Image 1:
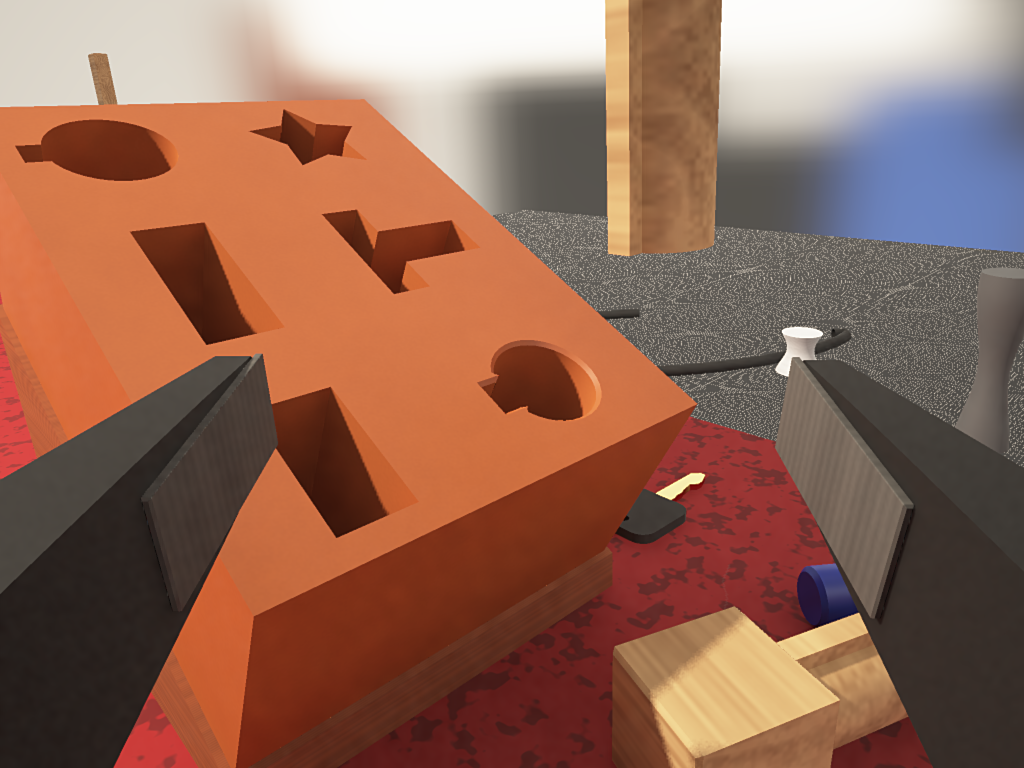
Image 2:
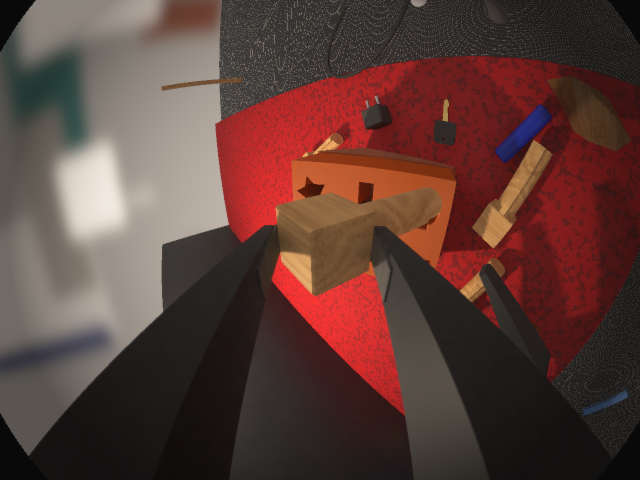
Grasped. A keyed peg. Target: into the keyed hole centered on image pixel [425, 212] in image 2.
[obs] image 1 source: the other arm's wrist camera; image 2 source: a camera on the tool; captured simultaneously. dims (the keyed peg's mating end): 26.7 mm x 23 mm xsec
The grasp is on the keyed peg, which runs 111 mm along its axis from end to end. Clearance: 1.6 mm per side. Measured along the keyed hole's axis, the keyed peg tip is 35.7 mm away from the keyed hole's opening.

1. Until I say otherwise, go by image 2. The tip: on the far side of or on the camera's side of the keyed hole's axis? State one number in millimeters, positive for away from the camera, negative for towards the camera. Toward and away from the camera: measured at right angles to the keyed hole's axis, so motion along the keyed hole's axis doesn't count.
-20.7
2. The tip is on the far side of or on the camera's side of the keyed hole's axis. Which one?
camera's side
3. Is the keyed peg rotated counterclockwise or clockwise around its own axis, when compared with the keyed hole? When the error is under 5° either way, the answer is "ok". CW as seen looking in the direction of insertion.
ok
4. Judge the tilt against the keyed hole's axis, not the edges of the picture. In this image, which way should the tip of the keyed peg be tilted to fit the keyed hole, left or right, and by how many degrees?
Left, 29 degrees
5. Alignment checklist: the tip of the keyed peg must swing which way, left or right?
left
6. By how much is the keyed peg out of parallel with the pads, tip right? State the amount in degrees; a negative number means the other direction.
55
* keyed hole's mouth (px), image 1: [546, 378]
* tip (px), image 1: [662, 244]
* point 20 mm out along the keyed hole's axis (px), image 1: [574, 314]
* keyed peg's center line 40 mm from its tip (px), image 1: [664, 53]
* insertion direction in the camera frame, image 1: [-0.29, 0.72, 0.64]
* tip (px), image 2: [428, 202]
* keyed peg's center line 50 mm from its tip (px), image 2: [385, 217]
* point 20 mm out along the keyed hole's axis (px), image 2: [424, 220]
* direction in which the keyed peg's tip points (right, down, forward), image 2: [0.82, -0.27, 0.50]
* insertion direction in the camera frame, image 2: [0.44, -0.41, 0.80]
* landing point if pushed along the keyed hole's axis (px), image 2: [429, 190]
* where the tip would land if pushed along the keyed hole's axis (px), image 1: [605, 359]
